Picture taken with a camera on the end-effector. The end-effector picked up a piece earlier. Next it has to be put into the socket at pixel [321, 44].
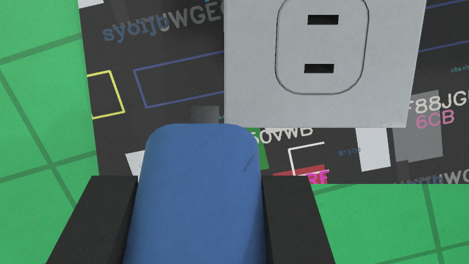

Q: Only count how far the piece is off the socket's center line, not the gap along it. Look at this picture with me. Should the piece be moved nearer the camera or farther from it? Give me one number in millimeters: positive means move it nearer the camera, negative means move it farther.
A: +12.0 mm
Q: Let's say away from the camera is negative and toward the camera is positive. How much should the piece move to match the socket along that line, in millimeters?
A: +12.0 mm
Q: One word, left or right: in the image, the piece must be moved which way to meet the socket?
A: right
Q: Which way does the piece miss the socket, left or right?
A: left
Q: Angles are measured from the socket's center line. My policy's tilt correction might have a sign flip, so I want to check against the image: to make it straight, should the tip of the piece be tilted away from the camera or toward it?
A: The tip should be tilted away from the camera.
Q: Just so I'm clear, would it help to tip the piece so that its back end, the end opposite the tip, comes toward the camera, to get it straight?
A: Yes
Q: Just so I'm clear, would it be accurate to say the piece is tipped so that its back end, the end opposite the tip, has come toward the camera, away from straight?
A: No
